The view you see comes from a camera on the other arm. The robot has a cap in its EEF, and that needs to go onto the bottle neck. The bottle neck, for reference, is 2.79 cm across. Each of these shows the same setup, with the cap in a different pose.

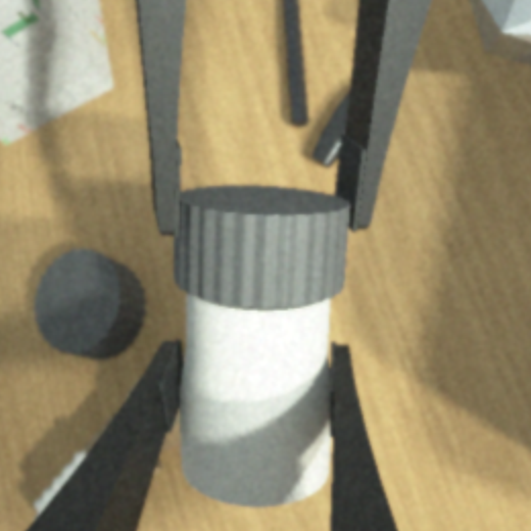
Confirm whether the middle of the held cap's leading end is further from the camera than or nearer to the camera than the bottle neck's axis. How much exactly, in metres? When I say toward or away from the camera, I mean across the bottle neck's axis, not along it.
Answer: 0.0000 m
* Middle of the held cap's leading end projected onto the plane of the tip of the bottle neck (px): (258, 288)

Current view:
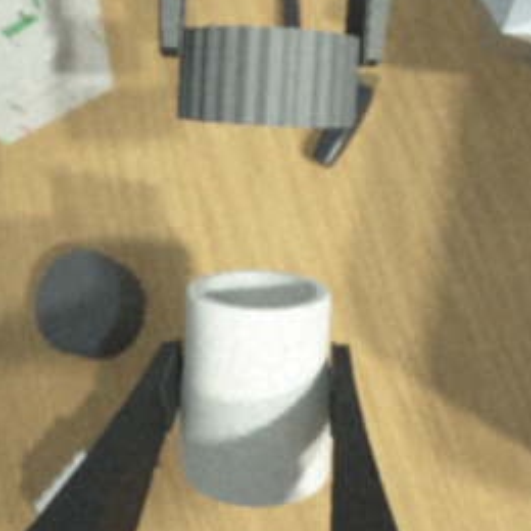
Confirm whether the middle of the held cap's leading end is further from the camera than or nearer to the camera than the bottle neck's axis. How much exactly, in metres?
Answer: 0.0000 m
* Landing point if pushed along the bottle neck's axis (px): (258, 288)

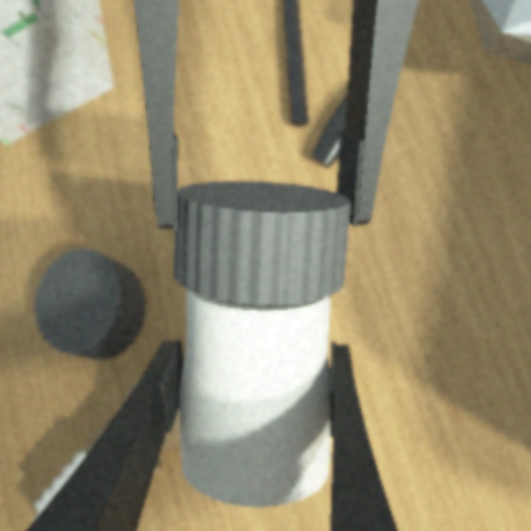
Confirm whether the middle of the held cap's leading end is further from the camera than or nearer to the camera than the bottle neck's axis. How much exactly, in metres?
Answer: 0.0000 m
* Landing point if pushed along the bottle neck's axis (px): (258, 288)

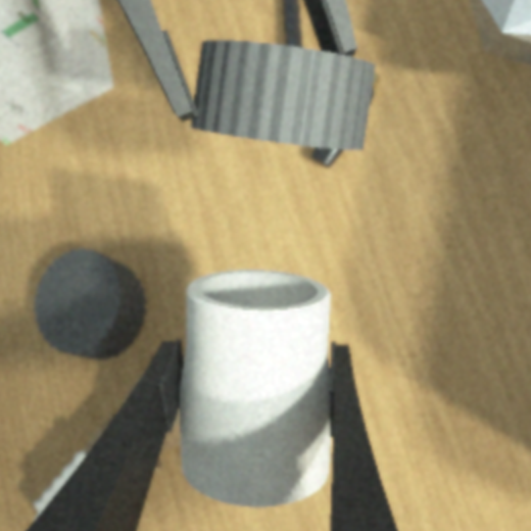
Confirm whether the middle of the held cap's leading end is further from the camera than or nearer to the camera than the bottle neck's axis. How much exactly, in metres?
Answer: Further, 0.0022 m
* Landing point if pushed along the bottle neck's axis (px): (270, 285)

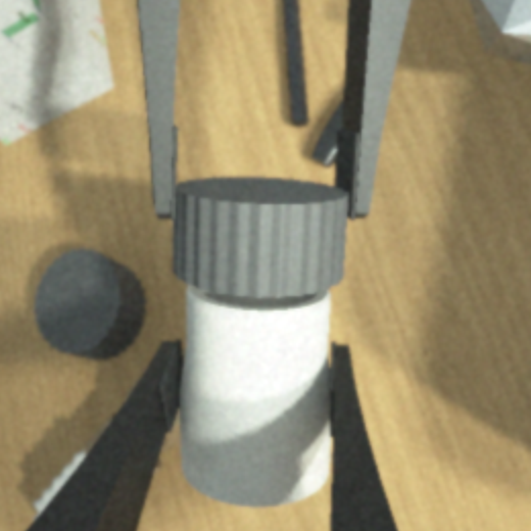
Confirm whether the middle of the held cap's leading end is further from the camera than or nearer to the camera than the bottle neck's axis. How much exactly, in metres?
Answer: Further, 0.0001 m
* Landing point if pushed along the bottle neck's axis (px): (257, 288)

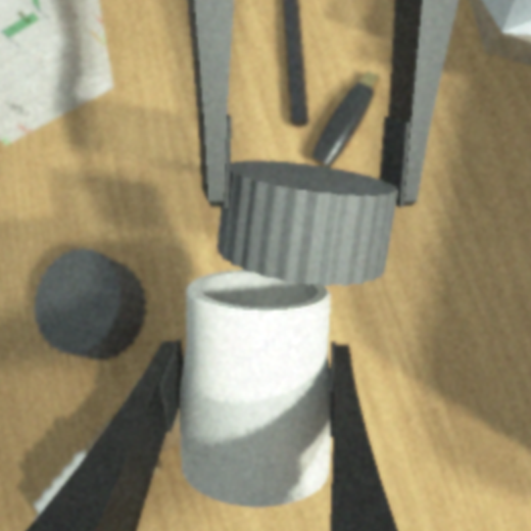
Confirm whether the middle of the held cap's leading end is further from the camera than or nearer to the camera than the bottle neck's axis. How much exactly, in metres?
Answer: Further, 0.0020 m
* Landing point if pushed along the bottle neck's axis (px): (299, 287)

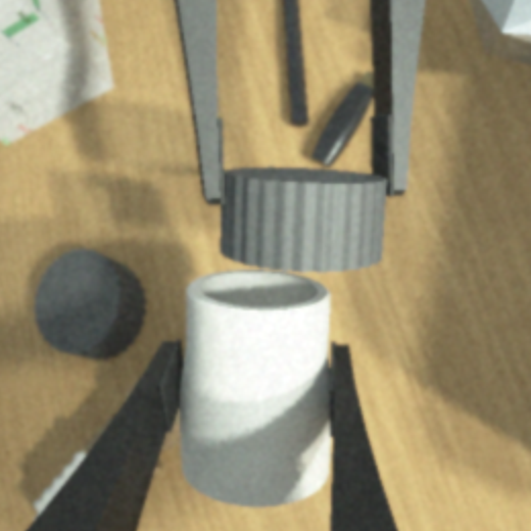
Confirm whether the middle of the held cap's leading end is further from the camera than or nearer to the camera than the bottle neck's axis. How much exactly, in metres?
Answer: Further, 0.0077 m
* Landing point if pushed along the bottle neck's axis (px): (299, 279)

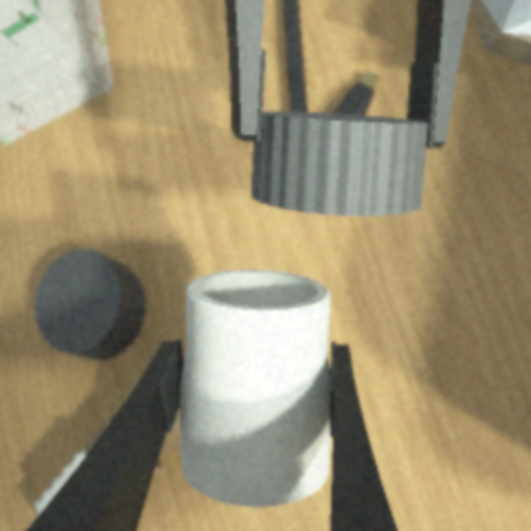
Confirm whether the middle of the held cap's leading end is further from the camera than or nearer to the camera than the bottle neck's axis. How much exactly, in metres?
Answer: Further, 0.0036 m
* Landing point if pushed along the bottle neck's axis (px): (330, 286)
